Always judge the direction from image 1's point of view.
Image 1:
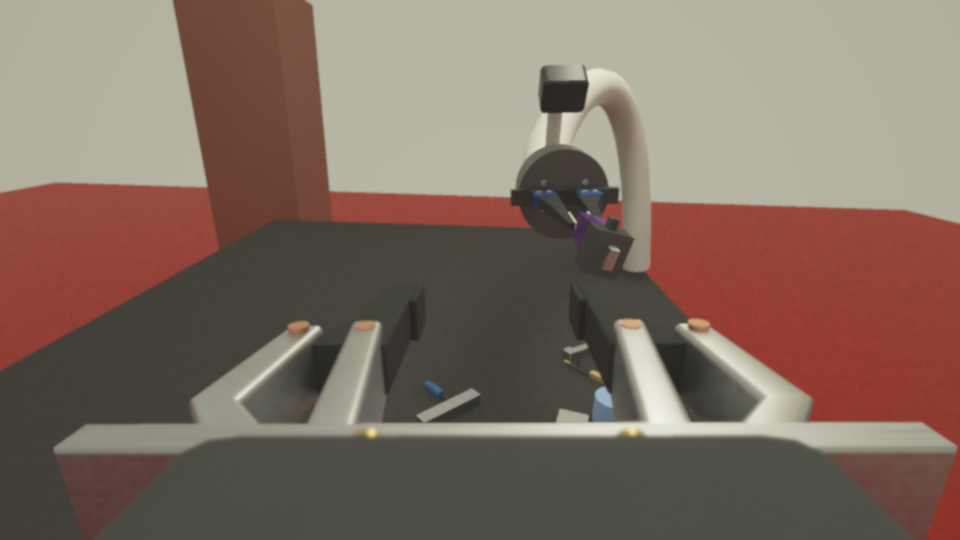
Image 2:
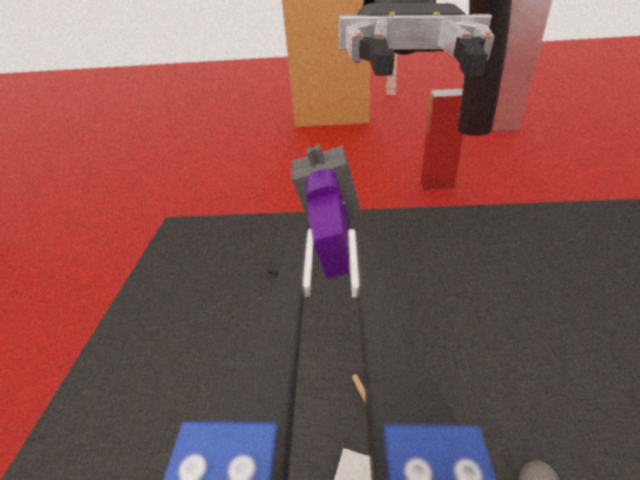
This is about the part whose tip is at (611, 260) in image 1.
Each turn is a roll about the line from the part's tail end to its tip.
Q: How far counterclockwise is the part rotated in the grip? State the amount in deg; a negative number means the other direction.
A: -17
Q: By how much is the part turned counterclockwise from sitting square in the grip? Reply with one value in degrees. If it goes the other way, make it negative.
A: -17
